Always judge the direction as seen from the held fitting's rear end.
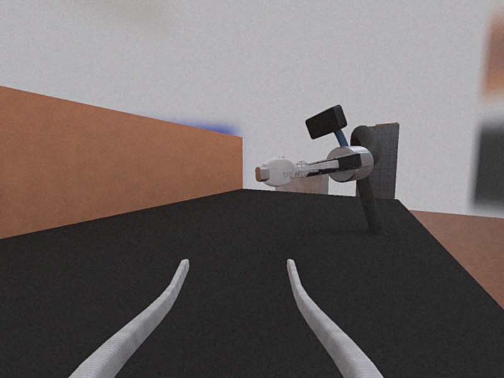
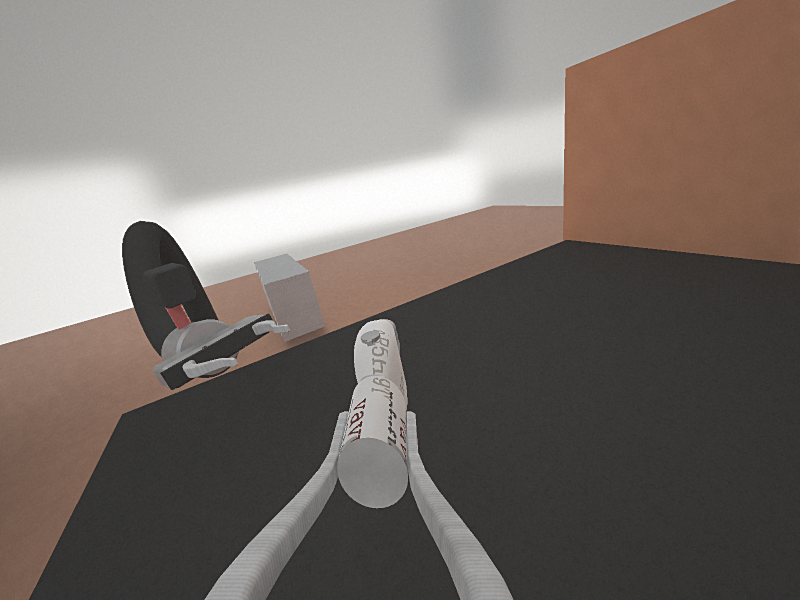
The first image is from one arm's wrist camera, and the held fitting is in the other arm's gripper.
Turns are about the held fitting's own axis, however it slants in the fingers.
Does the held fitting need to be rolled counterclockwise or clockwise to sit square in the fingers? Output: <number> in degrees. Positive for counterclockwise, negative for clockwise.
-11
